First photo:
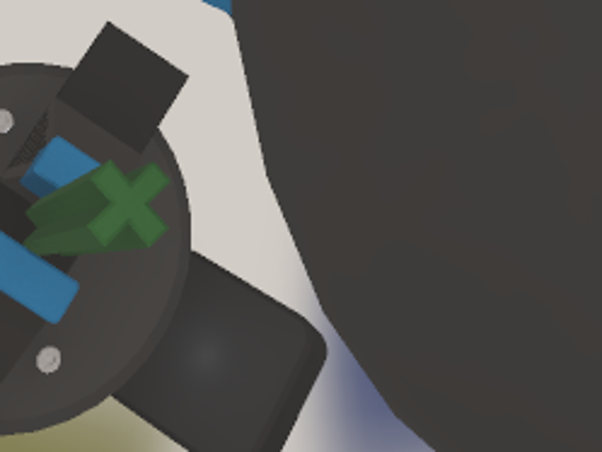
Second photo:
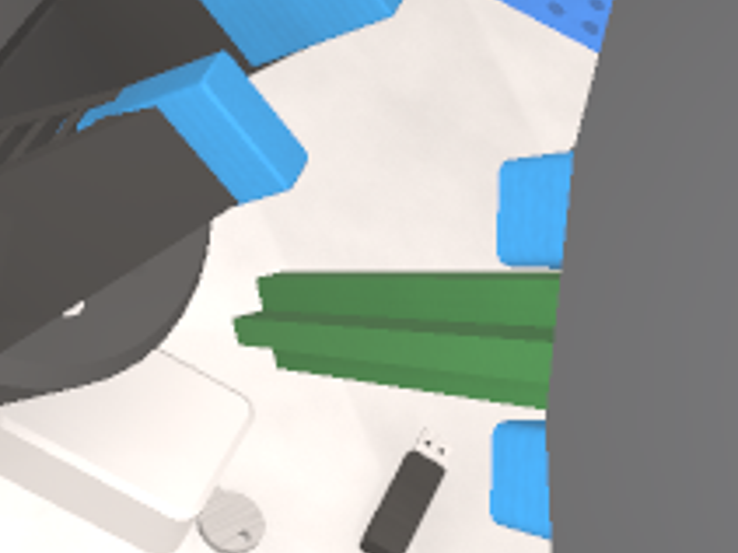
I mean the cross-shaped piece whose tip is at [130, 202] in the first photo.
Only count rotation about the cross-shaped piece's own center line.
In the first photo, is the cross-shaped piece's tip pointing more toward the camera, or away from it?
Toward

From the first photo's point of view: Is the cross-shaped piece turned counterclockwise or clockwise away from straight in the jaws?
Clockwise

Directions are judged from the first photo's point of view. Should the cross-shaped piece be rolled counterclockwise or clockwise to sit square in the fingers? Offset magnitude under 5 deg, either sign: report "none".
Counterclockwise

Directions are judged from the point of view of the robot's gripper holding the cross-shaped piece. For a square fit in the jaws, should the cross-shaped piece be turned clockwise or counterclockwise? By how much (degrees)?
15 deg clockwise

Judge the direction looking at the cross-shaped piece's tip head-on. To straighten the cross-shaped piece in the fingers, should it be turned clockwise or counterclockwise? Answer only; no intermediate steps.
Counterclockwise

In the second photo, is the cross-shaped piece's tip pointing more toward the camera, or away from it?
Away
